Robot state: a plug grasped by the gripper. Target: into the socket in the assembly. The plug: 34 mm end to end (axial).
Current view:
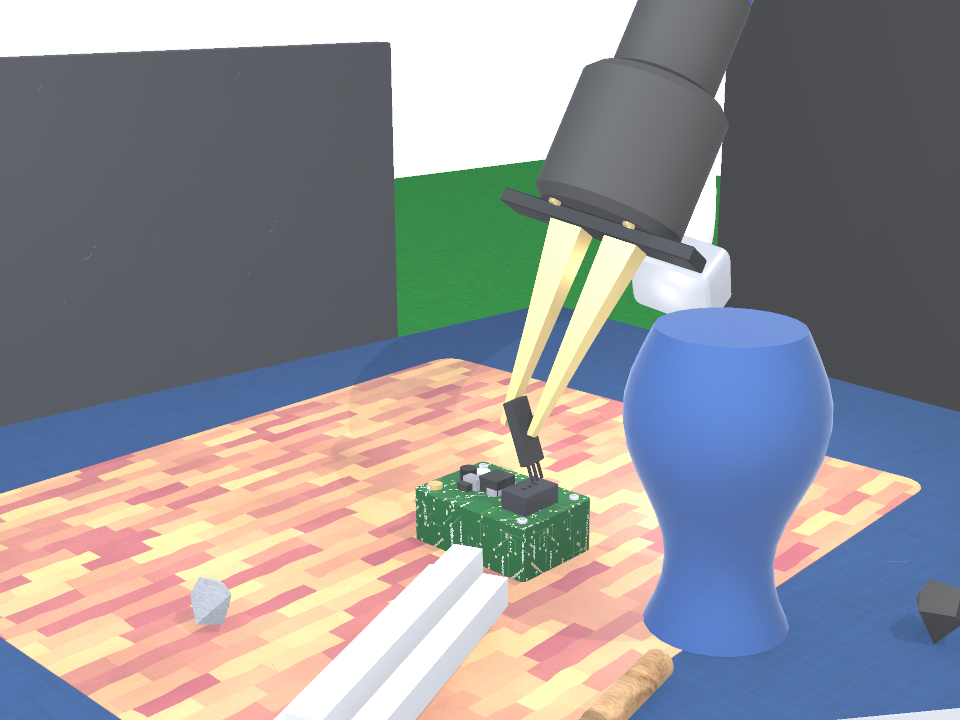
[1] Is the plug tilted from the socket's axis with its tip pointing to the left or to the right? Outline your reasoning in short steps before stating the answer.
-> Tip at (537, 480)
30 mm back along its center line: (517, 409)
If it were straight, that would be at (538, 410)
The difference has a component of 20.5 px to the left
At about 2.5 px/mm, that's 20.5 / 2.5 = 8.2 mm
Its back end leans asin(8.2 / 30) = 16° that way, so its tip points to the right
Answer: Right
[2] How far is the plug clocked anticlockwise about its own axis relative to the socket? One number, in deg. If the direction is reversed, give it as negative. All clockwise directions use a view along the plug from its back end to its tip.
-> 10
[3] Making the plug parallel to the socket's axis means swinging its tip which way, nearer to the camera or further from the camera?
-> Further
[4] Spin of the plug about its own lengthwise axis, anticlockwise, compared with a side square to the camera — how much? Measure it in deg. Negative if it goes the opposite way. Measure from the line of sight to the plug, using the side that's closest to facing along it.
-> -35
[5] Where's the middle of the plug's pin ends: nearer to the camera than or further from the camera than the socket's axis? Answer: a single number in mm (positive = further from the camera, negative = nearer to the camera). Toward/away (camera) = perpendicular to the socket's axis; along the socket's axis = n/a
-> -2.7
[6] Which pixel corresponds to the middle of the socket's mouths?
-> (529, 486)
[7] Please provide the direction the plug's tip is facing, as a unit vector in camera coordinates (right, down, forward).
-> [0.27, 0.96, 0.06]
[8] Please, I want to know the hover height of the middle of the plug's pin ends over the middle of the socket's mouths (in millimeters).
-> 3.6 mm
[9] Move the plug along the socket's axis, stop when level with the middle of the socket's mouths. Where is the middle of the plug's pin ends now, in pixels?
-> (537, 488)
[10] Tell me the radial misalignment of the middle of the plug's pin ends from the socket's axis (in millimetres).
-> 4.1 mm
